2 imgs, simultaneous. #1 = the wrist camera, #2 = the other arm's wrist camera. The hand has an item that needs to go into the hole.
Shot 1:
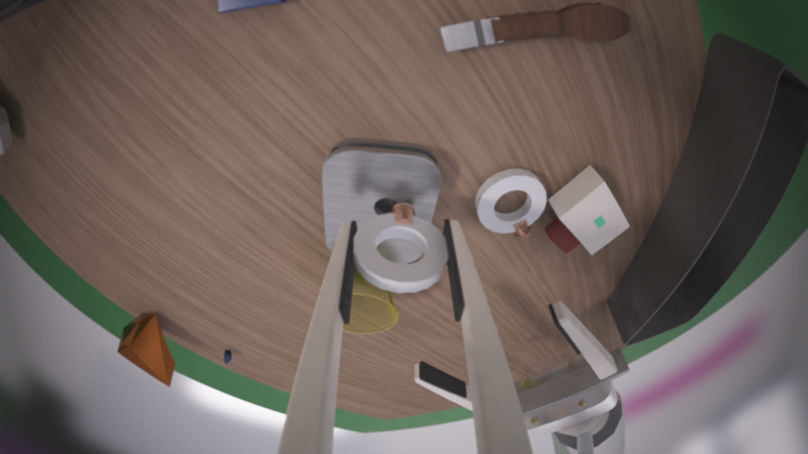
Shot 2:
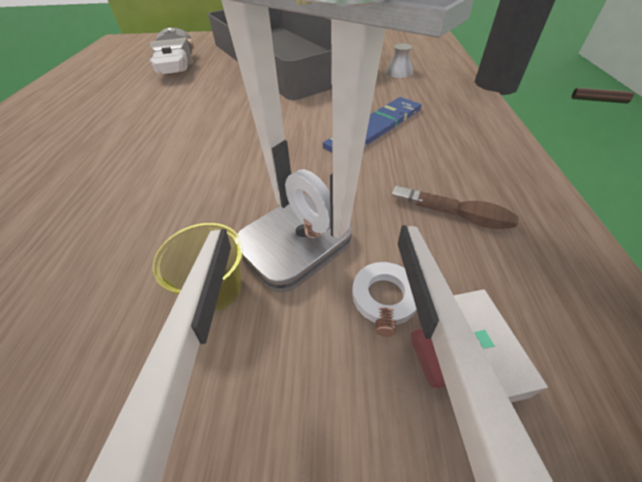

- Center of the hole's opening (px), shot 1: (386, 208)
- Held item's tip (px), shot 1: (403, 211)
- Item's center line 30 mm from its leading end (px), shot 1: (399, 266)
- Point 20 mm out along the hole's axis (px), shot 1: (385, 241)
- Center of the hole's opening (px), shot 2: (304, 230)
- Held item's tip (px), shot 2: (313, 232)
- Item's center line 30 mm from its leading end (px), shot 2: (308, 190)
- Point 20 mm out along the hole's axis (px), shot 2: (301, 205)
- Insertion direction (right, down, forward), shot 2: [0.04, 0.67, 0.74]
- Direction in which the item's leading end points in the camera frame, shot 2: [0.07, 0.70, 0.71]
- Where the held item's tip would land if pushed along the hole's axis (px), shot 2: (313, 235)
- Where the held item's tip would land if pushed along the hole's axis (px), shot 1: (403, 207)
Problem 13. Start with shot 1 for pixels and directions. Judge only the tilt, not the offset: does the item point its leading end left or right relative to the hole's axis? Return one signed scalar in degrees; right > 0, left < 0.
+3
